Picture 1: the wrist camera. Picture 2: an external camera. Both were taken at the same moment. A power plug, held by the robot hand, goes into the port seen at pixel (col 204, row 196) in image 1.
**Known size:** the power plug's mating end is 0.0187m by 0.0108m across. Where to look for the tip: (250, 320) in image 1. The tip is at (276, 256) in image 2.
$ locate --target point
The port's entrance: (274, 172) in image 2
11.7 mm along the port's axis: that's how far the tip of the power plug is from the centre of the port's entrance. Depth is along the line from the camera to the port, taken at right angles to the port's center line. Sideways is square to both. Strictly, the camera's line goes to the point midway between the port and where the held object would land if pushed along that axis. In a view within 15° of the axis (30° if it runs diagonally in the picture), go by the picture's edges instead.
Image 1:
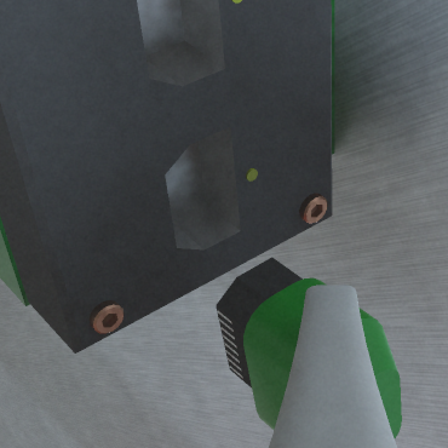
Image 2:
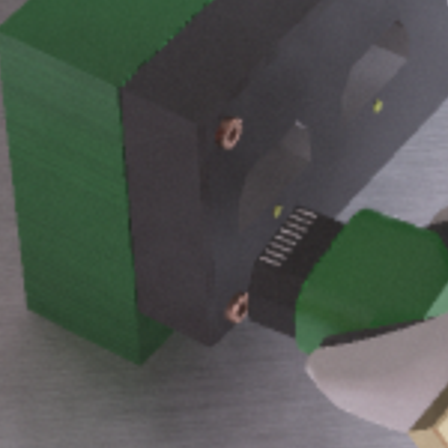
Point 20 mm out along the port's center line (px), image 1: (288, 266)
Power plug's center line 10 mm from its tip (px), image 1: (291, 352)
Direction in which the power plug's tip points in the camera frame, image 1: [-0.66, -0.48, 0.57]
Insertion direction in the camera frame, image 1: [-0.66, -0.55, 0.50]
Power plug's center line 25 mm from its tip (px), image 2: (420, 311)
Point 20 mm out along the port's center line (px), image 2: (378, 221)
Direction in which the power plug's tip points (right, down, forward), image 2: [-0.90, -0.30, 0.31]
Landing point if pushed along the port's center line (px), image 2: (215, 226)
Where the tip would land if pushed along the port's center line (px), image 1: (206, 280)
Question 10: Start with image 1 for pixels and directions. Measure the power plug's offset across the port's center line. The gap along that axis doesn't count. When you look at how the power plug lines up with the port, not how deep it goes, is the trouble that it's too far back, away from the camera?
Yes
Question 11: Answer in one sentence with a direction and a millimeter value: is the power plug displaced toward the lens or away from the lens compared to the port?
It is displaced 12.9 mm away from the lens.
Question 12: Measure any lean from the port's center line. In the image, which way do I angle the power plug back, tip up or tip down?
Tip up
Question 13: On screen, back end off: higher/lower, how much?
Higher, 3.1°
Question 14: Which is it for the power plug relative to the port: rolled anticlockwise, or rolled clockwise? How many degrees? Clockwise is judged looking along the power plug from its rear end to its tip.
Anticlockwise, 1.0 deg
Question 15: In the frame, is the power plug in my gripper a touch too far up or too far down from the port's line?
down
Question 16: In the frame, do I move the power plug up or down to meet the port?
up
